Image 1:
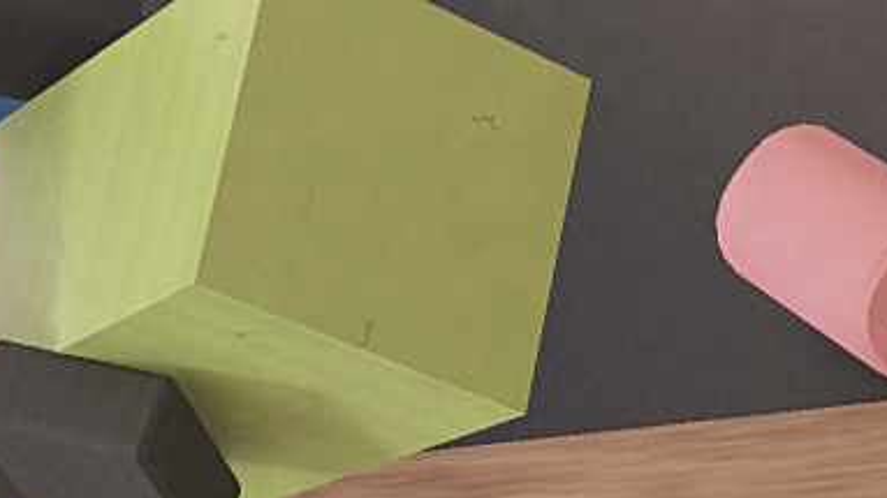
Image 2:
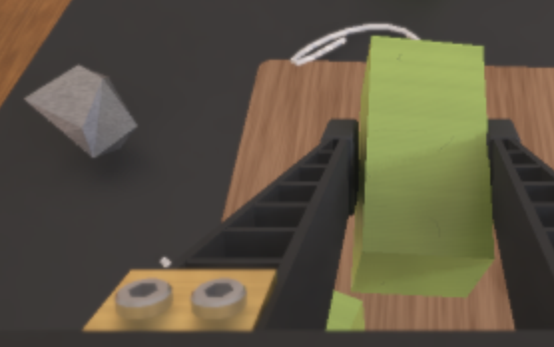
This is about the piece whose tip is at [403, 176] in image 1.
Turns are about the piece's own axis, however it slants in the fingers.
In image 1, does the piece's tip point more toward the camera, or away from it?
Toward
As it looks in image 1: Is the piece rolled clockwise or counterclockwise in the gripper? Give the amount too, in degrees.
9 degrees counterclockwise
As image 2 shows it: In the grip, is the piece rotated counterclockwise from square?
No
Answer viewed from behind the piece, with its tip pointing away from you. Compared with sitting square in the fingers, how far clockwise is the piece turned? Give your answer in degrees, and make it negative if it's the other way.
9
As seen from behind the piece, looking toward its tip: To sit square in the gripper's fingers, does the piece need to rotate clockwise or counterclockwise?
Counterclockwise
